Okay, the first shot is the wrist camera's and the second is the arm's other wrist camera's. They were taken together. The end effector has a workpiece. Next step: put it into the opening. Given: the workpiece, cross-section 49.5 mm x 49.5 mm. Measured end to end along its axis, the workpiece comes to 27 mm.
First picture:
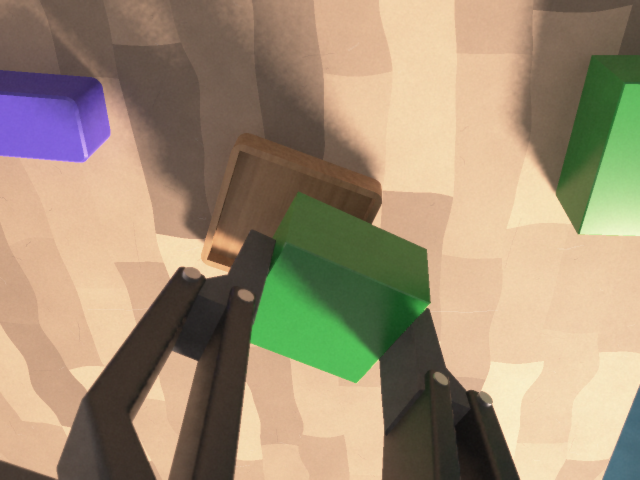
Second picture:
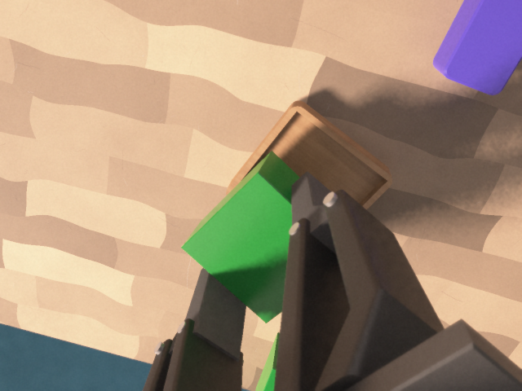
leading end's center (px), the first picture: (332,266)
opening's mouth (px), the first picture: (286,231)
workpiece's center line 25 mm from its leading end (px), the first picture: (325,317)
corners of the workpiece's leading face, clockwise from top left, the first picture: (298,190), (426,248), (360,328), (247,283)
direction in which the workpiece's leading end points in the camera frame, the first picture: [0.11, -0.63, 0.77]
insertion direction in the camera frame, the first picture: [0.08, -0.56, 0.82]
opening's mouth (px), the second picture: (306,187)
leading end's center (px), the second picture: (274,223)
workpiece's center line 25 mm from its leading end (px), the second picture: (263,251)
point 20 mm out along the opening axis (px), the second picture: (304,208)
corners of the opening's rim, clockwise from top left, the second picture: (296,111), (387,180), (314,253), (230,194)
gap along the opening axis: 9.2 mm
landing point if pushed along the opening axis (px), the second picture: (276,214)
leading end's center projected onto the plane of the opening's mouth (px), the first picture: (333,252)
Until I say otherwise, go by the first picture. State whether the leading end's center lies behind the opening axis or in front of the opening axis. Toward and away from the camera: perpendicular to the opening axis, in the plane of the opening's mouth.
behind
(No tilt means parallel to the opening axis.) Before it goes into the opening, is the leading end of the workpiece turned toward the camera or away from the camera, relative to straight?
toward
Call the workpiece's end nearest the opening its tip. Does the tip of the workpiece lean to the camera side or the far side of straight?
It leans to the camera side, by 5°.
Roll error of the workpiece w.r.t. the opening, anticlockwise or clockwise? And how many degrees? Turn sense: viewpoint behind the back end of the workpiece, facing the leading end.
clockwise, 6°
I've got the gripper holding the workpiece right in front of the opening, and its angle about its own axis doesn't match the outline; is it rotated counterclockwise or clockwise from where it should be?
It's rotated 6° clockwise from where it should be.
